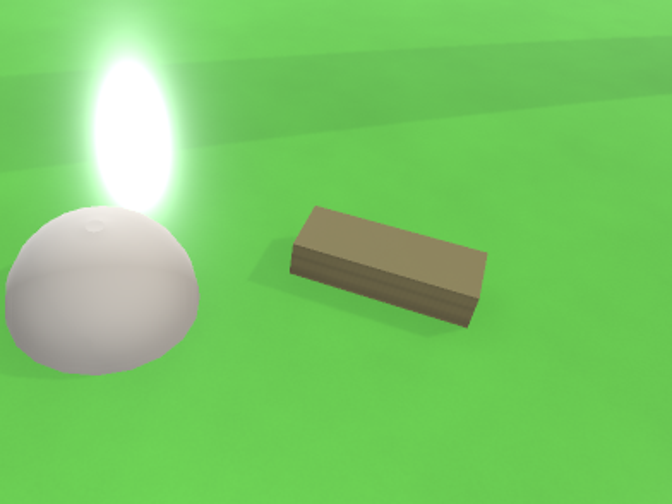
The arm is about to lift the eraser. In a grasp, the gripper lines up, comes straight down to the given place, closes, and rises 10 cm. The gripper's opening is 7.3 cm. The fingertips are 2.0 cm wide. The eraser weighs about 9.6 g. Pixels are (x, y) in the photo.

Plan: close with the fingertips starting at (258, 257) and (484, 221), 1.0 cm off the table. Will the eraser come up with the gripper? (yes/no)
no
